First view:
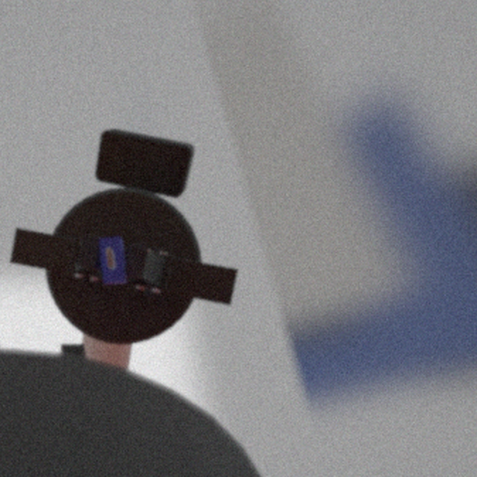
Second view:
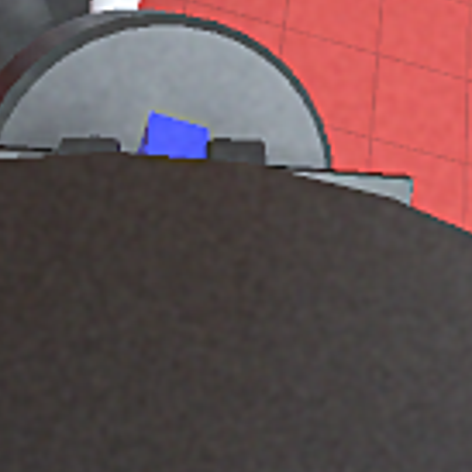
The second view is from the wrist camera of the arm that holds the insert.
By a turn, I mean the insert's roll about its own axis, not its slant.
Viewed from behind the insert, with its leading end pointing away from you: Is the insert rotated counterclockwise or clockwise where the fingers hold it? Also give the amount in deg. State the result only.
Clockwise, 17°
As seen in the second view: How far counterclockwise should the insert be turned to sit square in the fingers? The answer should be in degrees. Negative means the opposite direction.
+17
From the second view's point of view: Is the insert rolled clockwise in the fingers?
Yes
